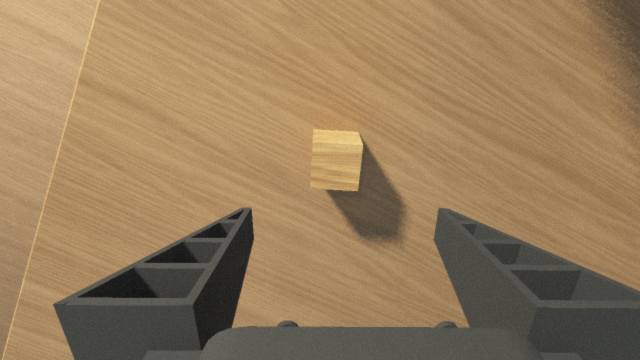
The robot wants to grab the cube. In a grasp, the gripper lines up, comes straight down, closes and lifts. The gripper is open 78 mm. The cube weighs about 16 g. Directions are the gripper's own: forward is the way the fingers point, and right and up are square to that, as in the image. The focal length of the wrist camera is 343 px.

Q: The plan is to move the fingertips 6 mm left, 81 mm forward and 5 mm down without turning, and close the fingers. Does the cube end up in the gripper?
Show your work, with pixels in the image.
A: Open fingertips: [267, 166] and [387, 167]
Their height above the table: 16 mm
Way in: clear.
The fingers overlap it by 14 mm from their tips.
Width at the pads: 30 mm
Once gripped, the pads press on it head-on.
Weight: about 16 g
Center of mass: [335, 159], 5 mm horizontally from the middle of where it's gripped
The pads can hold that.
Answer: Yes
